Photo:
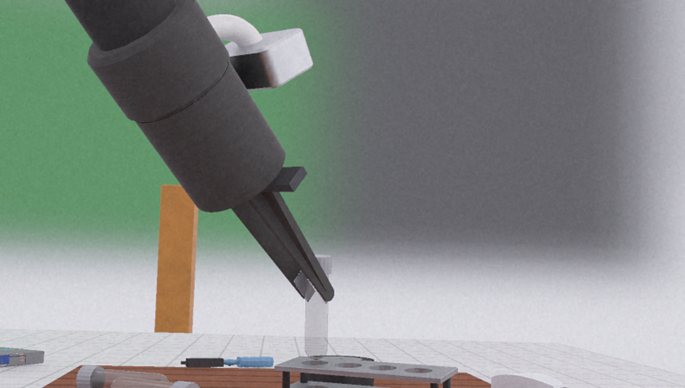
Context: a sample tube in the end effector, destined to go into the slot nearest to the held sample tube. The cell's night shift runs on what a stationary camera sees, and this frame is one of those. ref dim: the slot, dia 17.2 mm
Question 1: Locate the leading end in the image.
(316,359)
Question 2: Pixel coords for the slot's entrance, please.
(314,362)
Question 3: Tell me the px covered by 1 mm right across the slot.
1.6
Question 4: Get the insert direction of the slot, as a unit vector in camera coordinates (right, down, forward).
[0.00, 1.00, 0.00]
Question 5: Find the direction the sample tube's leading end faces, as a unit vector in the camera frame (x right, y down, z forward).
[-0.02, 1.00, 0.04]
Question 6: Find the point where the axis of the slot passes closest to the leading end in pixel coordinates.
(314,360)
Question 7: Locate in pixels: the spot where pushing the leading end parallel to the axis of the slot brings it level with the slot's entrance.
(316,362)
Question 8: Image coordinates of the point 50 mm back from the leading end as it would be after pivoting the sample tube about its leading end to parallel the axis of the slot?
(316,280)
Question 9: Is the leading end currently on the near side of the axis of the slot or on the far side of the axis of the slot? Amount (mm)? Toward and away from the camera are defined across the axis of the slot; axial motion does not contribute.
Can't tell exactly from this view: probably between 8.0 mm to the near side and 7.0 mm to the far side. A closer look or another angle would help.
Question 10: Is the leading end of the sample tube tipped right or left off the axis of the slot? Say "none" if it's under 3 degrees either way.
none
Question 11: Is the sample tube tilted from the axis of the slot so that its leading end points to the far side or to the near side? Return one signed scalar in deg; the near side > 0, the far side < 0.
-2
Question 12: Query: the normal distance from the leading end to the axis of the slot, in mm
2.2 mm
